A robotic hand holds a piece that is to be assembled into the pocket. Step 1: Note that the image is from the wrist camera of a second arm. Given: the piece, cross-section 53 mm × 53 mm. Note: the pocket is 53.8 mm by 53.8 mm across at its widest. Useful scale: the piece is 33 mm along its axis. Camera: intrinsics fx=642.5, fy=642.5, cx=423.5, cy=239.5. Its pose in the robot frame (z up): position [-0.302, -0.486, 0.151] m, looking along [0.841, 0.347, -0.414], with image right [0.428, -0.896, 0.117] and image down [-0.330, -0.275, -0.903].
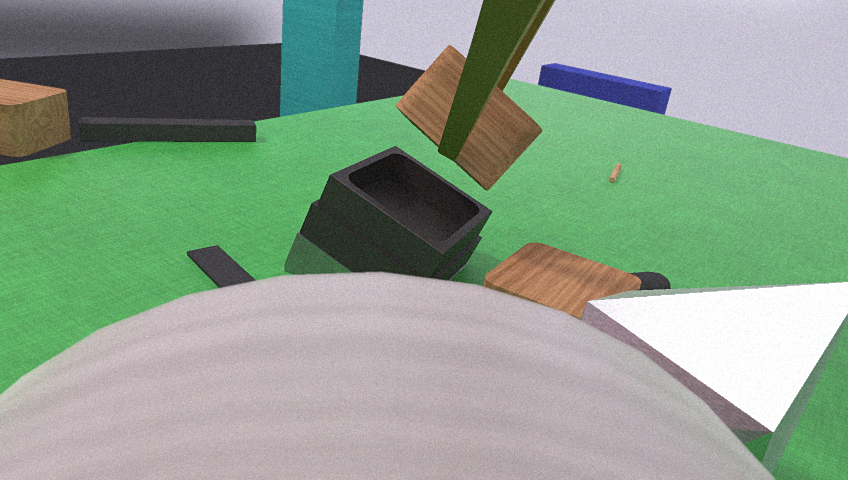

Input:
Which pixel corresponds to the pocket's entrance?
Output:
(417, 193)
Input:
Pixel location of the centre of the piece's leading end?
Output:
(443, 151)
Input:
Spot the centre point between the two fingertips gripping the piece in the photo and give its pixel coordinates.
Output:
(469, 124)
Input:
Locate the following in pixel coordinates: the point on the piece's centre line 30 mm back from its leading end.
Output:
(488, 100)
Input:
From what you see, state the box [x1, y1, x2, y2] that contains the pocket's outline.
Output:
[342, 151, 483, 245]
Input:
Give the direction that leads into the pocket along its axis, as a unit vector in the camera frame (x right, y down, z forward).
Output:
[-0.41, 0.76, 0.51]
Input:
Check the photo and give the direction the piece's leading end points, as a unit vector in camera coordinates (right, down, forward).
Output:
[-0.67, 0.74, 0.10]
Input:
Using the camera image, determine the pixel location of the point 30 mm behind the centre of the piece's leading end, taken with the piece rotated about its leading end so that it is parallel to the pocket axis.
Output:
(473, 93)
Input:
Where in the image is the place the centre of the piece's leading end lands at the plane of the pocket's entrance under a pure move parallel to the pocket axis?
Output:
(419, 197)
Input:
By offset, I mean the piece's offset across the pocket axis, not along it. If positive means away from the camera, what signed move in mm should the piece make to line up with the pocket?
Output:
+1.9 mm
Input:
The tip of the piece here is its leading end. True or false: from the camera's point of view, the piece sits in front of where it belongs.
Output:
True
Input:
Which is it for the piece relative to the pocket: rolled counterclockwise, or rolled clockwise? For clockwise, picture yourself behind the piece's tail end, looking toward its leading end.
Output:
counterclockwise
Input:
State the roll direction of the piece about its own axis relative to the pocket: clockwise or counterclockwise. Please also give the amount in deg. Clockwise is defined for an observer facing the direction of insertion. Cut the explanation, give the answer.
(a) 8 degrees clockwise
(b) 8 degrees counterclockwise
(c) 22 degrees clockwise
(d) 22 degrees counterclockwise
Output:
b
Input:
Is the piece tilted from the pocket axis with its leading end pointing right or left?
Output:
left
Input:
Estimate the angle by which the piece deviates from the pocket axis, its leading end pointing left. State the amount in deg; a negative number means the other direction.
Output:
15
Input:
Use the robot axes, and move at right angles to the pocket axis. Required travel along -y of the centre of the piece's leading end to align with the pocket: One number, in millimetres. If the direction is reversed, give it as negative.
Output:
-2.1
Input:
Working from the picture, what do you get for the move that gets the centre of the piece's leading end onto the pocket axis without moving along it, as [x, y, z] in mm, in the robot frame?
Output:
[1.3, 2.1, 0.8]
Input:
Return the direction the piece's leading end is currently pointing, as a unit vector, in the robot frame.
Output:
[-0.44, 0.43, -0.79]
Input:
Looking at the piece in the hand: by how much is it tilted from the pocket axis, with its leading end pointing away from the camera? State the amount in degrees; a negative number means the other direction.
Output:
-24
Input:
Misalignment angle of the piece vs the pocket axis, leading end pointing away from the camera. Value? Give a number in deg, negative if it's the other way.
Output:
-24
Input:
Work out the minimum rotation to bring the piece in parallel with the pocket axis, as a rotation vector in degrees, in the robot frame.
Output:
[-8, -25, -9]
